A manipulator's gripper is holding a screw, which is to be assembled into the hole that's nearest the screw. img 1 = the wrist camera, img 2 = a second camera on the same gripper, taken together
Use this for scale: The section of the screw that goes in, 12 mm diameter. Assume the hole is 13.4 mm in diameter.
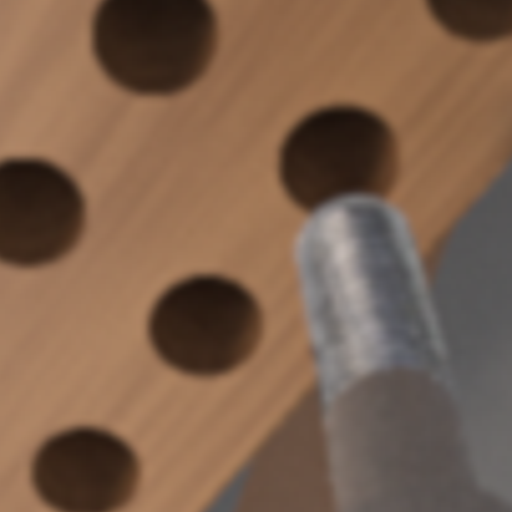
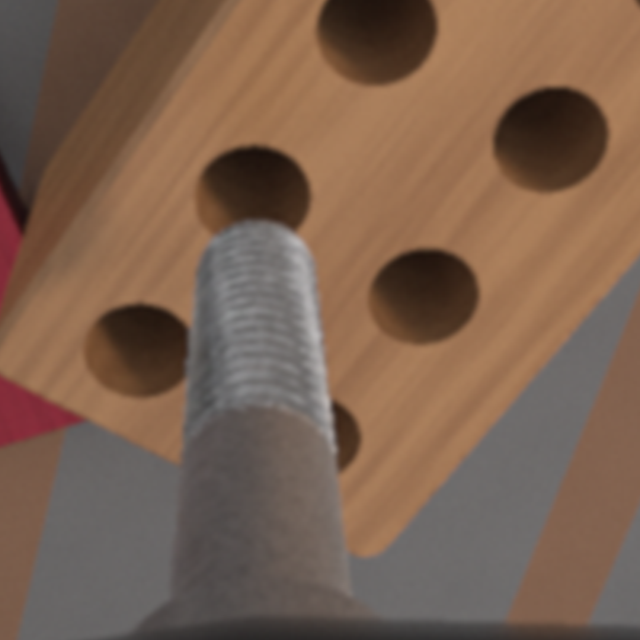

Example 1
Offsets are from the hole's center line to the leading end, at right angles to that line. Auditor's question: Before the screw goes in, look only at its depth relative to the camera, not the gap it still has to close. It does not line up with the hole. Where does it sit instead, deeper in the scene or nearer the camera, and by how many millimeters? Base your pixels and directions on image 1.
Deeper in the scene, 1 mm
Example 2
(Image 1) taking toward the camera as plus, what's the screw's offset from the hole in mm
-1 mm
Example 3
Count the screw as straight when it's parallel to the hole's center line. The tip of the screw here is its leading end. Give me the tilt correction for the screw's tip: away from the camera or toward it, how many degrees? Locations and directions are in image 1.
Away from the camera, 3°
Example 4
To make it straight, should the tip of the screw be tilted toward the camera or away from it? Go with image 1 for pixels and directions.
The tip should be tilted 3° away from the camera.
